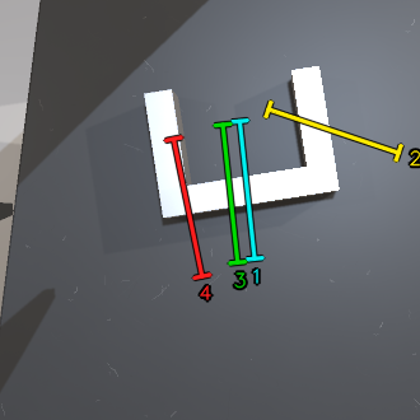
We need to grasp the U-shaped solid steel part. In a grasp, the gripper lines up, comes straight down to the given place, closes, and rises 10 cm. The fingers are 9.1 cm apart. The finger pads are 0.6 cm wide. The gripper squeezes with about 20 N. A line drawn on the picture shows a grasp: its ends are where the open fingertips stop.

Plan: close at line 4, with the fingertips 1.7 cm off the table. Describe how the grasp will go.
A finger hits the U-shaped solid steel part on the way in.
